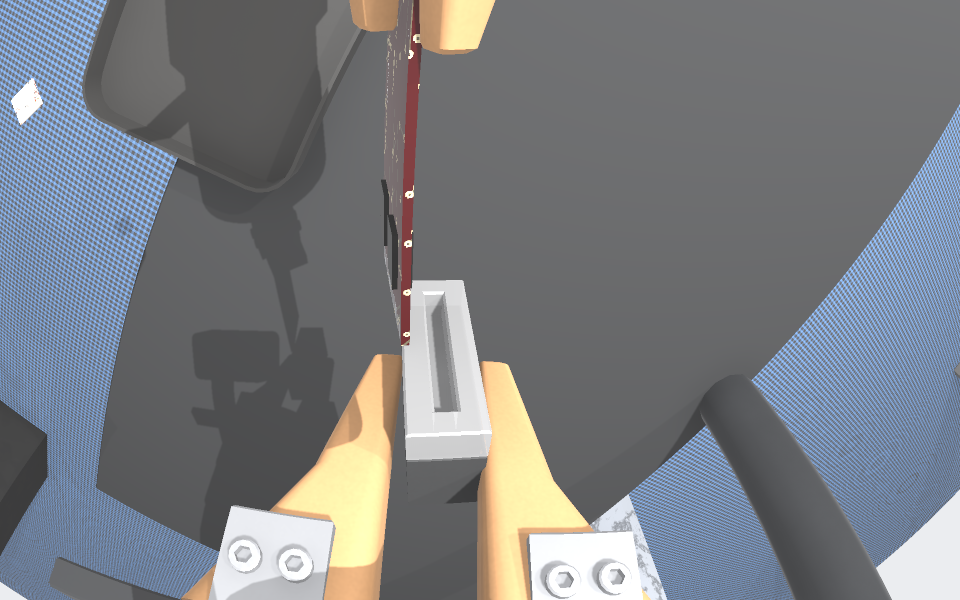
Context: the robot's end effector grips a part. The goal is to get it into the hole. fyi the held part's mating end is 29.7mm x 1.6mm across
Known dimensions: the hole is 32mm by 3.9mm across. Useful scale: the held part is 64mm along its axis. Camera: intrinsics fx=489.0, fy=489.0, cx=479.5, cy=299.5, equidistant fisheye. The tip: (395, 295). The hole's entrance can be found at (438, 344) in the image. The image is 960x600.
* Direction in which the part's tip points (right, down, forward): [-0.11, 0.76, 0.64]
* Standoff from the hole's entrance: 1 mm
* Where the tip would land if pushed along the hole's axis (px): (395, 300)
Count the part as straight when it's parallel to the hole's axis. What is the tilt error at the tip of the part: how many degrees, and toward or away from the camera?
2.3° away from the camera
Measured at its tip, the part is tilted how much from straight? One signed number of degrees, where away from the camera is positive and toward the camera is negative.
+2.3°
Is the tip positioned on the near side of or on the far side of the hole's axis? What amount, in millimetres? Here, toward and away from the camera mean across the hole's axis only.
Far side, 13 mm
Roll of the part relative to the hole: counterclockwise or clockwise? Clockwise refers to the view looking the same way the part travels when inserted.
Counterclockwise
